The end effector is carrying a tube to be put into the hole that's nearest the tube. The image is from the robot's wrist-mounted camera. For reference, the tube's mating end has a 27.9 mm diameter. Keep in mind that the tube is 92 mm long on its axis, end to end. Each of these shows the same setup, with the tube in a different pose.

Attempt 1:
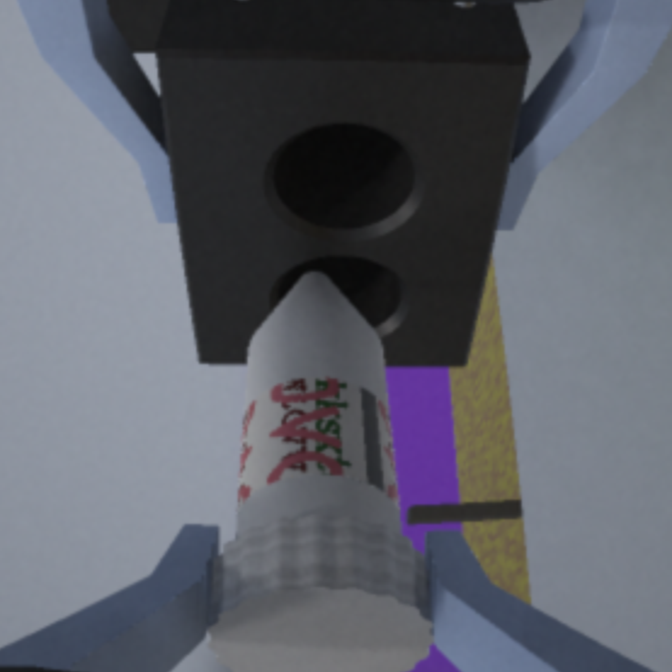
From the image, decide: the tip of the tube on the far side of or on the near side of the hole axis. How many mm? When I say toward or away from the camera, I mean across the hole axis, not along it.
8.0 mm to the near side

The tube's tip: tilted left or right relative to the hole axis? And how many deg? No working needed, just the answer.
1° left

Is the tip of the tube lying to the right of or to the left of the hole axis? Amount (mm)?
5.8 mm left

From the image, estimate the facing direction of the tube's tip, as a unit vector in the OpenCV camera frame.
[-0.04, -0.49, 0.87]

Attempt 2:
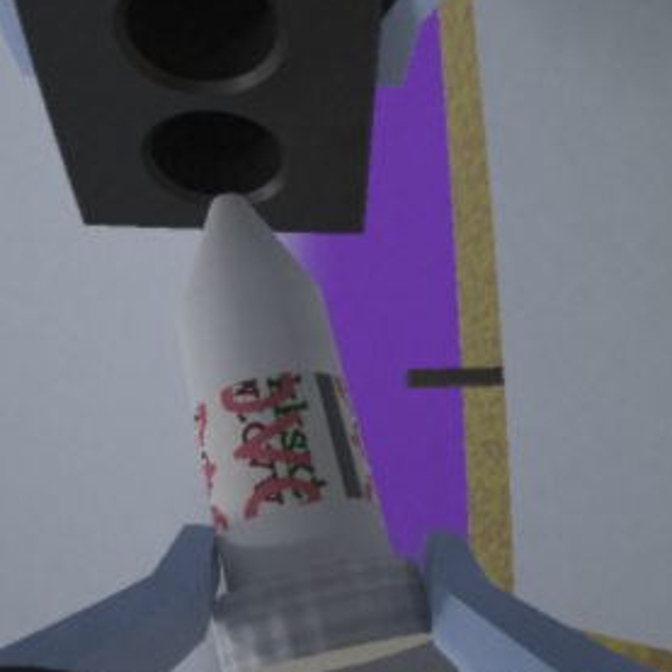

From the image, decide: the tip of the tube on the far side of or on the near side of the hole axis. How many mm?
5.7 mm to the near side

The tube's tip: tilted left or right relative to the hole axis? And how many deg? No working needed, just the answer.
15° left

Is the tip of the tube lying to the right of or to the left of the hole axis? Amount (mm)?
3.9 mm right

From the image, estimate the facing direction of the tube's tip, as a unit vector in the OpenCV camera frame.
[-0.24, -0.77, 0.59]
